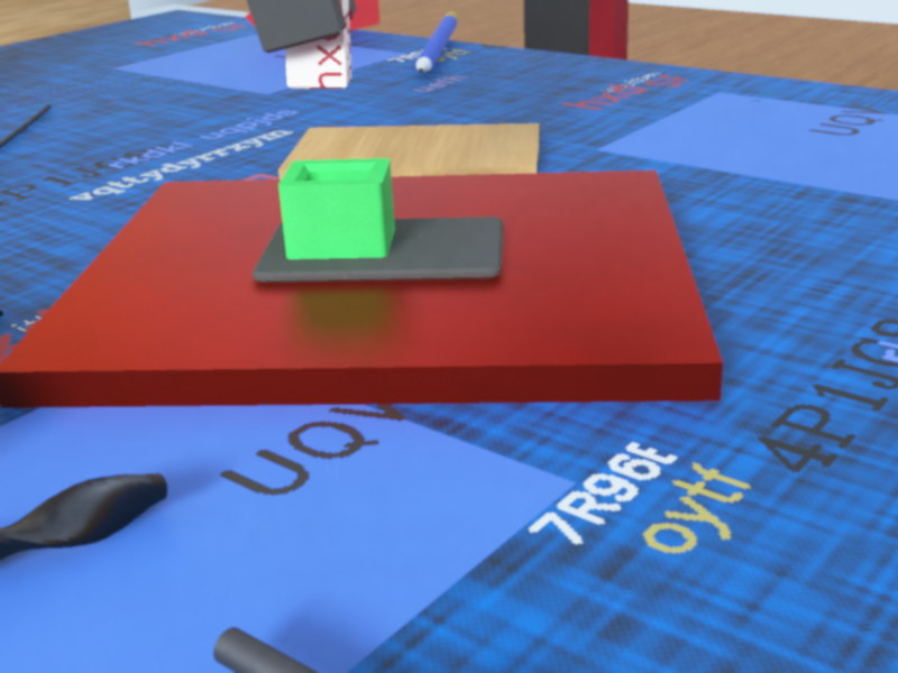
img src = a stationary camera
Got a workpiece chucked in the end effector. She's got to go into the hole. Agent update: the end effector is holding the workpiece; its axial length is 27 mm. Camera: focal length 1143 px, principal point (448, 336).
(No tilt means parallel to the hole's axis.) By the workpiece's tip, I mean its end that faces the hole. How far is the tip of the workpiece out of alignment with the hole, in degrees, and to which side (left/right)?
2 degrees, left
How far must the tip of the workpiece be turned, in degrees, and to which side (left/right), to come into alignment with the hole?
2 degrees, right
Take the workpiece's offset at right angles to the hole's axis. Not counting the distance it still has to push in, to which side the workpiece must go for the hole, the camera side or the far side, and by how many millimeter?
To the far side, 3 mm.
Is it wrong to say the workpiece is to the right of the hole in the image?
Yes
